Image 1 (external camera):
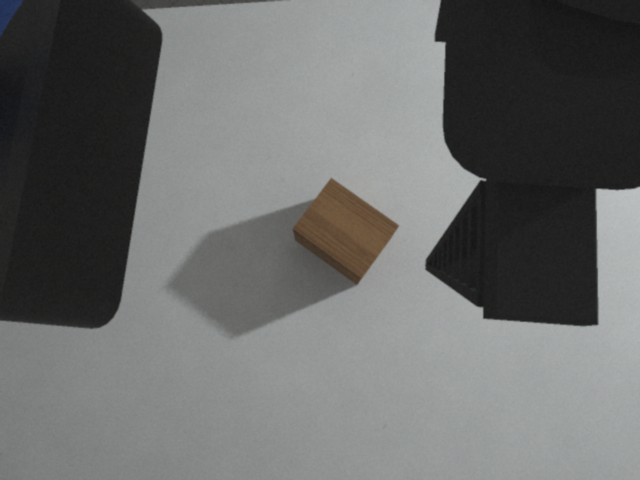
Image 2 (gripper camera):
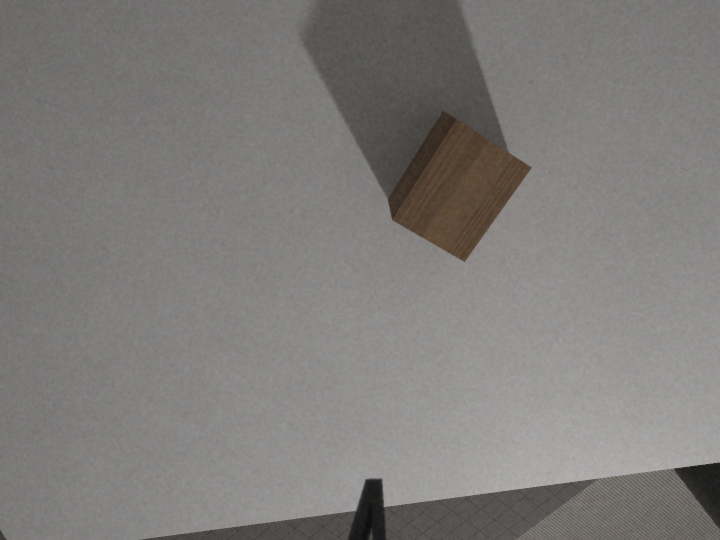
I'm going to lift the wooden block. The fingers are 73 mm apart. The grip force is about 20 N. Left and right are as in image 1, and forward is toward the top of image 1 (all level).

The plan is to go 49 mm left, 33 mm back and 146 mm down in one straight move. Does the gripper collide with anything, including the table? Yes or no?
Yes
